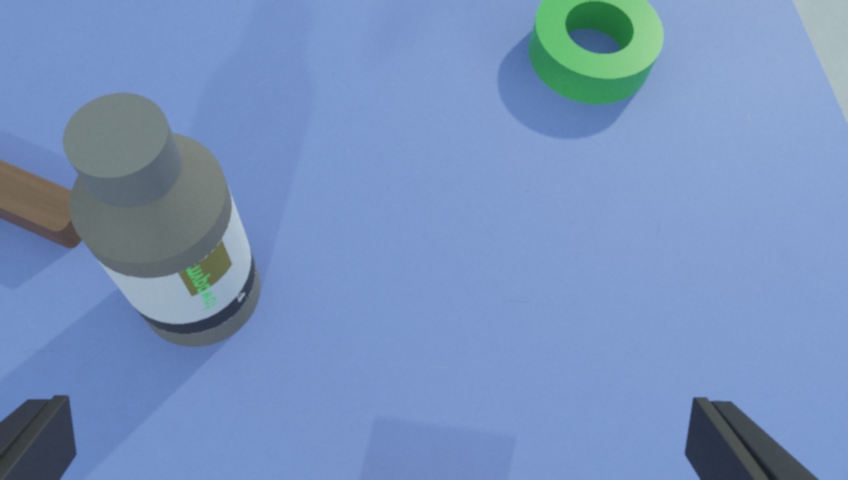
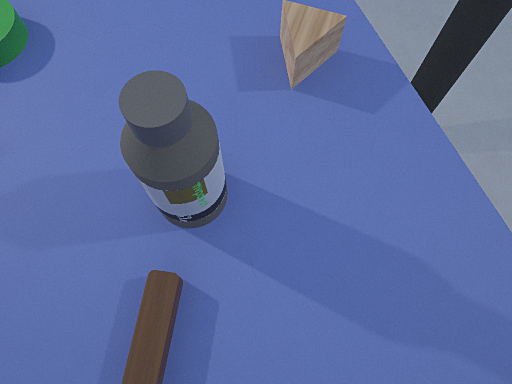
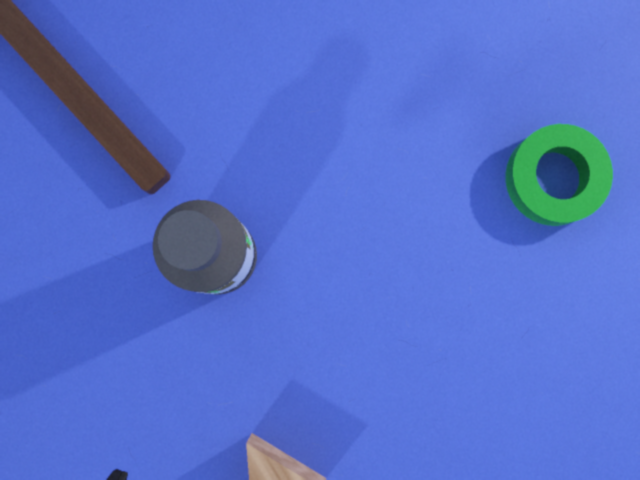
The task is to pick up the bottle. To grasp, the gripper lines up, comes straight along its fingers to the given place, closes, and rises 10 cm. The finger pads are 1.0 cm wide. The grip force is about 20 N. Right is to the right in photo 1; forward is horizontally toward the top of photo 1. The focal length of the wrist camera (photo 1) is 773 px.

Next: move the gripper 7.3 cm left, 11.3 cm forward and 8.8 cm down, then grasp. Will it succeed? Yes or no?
Yes

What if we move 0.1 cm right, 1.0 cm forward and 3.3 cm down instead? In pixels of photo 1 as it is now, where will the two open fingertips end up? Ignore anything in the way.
[152, 414] and [628, 415]

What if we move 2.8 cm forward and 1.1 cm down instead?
[126, 284] and [641, 289]

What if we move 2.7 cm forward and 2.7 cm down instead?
[151, 320] and [619, 323]

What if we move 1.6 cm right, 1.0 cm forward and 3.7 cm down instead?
[230, 419] and [692, 419]
